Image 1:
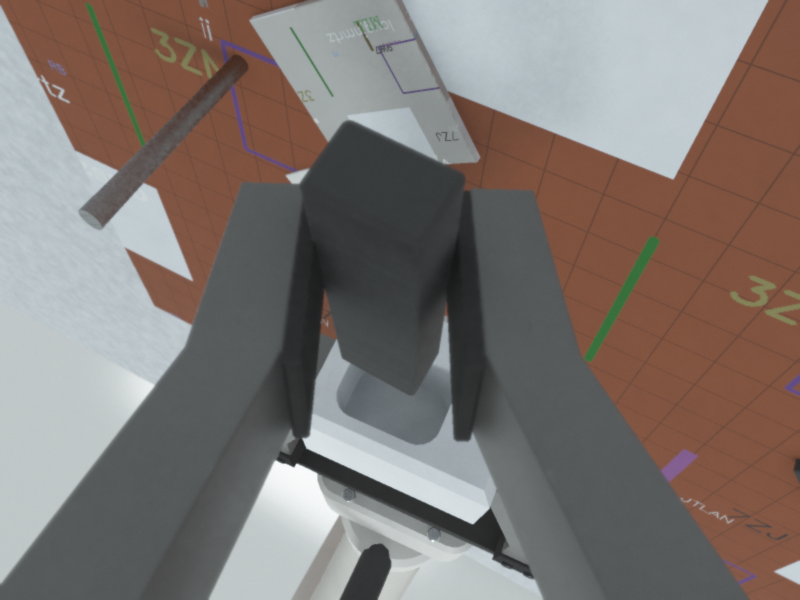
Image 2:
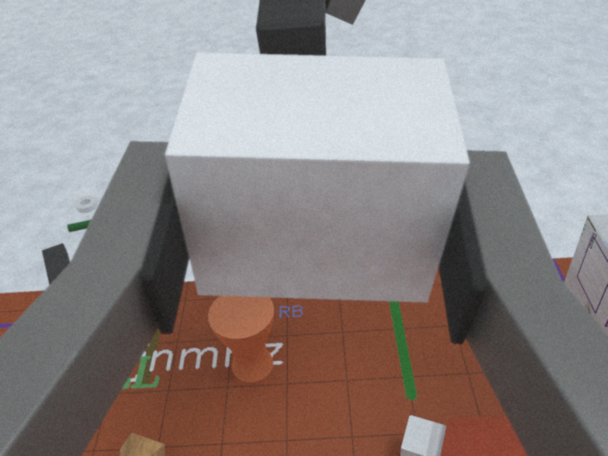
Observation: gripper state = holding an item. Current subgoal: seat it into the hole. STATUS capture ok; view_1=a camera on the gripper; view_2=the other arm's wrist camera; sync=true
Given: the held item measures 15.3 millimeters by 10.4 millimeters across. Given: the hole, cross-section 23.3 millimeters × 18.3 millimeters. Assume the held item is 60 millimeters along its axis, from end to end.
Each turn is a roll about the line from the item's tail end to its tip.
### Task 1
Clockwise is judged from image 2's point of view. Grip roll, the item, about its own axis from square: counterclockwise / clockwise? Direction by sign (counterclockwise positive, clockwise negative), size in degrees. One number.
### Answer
29
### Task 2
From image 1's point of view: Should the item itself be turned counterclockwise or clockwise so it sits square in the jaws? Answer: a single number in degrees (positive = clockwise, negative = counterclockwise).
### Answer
-29
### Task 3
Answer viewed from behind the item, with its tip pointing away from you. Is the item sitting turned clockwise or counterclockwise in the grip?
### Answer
clockwise
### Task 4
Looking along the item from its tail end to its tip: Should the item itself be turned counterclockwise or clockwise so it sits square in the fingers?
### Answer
counterclockwise
